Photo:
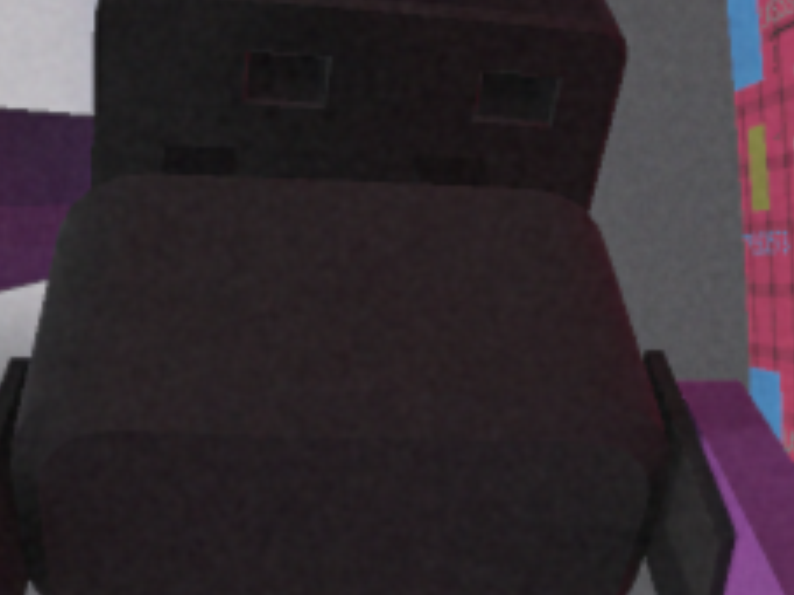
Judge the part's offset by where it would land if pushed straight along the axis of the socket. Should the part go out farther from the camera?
No
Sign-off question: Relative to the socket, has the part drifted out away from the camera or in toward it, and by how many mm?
Out away from the camera, 2.2 mm
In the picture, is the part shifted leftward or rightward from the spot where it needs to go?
It's shifted leftward.
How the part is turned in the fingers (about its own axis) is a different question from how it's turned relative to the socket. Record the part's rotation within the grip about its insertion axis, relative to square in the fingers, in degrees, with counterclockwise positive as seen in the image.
-4°
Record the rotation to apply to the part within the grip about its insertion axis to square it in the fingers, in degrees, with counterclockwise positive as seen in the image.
+4°
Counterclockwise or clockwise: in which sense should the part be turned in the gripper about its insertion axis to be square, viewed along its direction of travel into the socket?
Counterclockwise
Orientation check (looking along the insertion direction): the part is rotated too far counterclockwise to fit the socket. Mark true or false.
True
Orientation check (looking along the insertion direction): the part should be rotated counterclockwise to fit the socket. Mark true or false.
False
